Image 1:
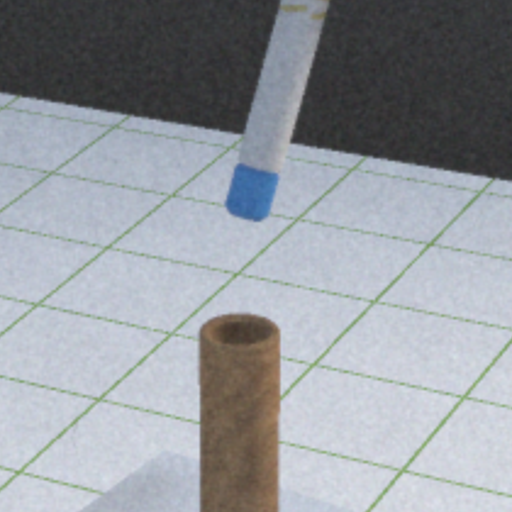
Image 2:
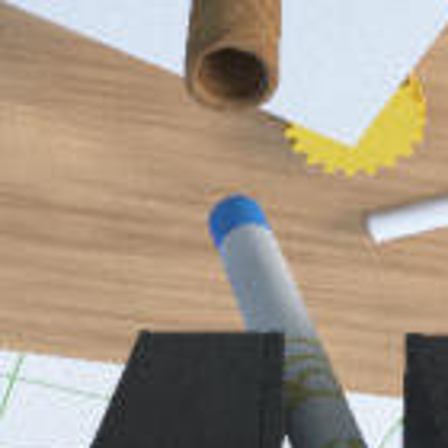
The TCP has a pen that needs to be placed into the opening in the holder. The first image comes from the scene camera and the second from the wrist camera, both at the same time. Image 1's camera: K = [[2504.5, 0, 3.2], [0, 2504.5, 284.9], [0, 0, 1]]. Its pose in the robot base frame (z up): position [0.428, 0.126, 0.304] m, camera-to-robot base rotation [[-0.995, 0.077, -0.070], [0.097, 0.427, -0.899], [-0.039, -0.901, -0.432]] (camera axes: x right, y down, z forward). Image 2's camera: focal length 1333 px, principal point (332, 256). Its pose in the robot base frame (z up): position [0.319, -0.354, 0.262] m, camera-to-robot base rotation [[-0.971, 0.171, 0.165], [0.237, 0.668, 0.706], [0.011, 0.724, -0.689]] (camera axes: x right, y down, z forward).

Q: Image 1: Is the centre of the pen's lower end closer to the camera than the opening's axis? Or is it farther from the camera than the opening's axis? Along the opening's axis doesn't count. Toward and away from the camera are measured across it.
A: Closer

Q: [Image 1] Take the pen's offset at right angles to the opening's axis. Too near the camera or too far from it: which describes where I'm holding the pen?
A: Too near the camera.

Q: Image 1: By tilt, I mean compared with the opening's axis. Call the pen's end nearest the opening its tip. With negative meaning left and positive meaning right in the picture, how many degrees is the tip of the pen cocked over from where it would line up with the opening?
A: -15.2°

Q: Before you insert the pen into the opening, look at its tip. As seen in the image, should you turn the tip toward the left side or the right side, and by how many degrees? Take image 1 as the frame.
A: The right side, 15.2 degrees

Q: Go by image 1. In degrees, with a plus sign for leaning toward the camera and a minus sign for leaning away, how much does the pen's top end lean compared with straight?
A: -13.7°

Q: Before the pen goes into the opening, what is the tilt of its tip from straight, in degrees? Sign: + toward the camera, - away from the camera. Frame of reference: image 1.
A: +13.7°

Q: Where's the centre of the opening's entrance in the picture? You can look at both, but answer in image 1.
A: (239, 330)

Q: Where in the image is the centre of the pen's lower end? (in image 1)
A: (244, 216)

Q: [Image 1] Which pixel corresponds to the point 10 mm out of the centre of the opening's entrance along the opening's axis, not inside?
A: (239, 275)

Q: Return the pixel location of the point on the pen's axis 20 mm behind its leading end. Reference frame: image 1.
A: (278, 97)

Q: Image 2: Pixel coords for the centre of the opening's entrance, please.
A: (231, 78)

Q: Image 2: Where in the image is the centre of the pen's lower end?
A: (234, 216)

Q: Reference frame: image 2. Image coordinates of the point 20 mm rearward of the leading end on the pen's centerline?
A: (267, 298)

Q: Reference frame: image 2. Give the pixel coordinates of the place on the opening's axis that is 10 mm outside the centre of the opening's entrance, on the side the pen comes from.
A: (228, 125)

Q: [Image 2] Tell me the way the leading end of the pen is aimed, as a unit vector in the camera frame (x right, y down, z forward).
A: [-0.26, -0.51, 0.82]

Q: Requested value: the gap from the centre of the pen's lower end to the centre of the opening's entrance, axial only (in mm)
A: 22.8

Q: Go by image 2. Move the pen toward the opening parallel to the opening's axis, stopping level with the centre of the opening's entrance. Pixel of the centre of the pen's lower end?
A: (240, 103)

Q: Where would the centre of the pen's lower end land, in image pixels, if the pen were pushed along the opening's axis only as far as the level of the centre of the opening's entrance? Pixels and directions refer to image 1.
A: (244, 342)

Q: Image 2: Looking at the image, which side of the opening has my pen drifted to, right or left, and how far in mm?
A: Right, 1.5 mm

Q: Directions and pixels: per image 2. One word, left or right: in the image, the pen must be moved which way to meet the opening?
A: left

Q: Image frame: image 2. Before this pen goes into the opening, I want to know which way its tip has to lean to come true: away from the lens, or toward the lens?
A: Toward the lens

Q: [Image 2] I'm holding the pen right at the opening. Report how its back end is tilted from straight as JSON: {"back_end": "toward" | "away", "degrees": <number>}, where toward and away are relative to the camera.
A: {"back_end": "toward", "degrees": 15.9}
